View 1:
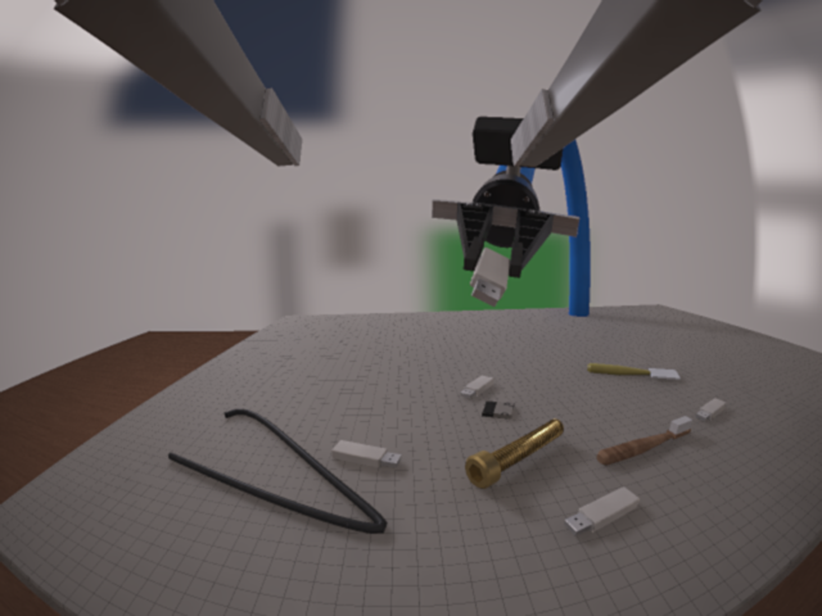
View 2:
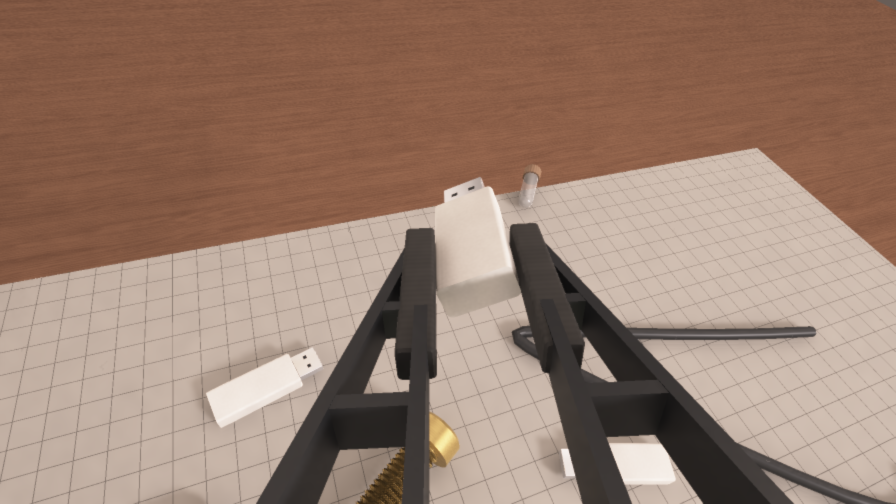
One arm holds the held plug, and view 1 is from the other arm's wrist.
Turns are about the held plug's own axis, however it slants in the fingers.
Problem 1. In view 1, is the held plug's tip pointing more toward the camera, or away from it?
Toward

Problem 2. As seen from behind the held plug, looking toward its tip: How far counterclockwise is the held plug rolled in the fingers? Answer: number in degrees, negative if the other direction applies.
20.2
